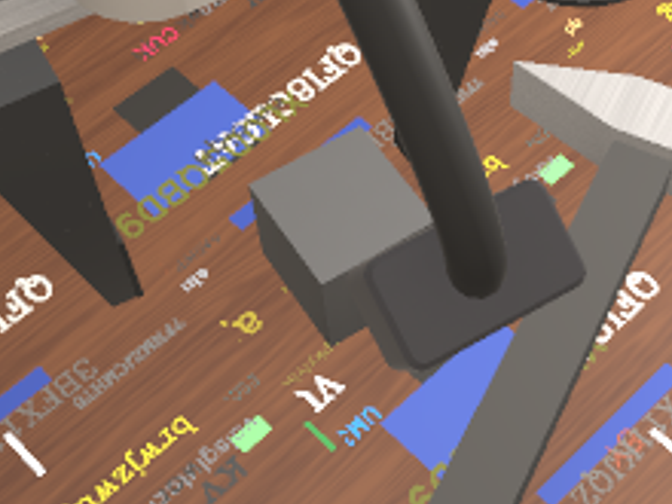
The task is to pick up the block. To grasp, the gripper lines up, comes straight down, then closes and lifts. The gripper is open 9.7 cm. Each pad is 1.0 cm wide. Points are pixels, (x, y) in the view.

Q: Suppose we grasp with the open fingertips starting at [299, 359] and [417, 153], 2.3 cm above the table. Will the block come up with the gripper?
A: Yes.
